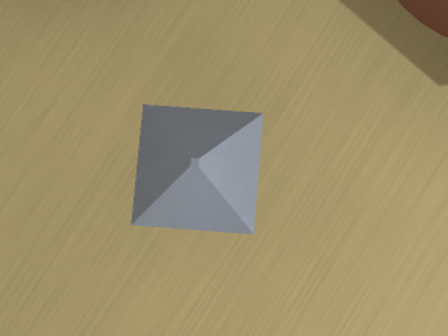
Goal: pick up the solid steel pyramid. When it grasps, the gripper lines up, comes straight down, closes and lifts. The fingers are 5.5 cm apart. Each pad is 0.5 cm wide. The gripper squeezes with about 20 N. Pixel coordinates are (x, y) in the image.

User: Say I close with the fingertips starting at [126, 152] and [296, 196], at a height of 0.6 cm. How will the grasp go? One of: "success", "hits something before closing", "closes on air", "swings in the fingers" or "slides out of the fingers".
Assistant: slides out of the fingers
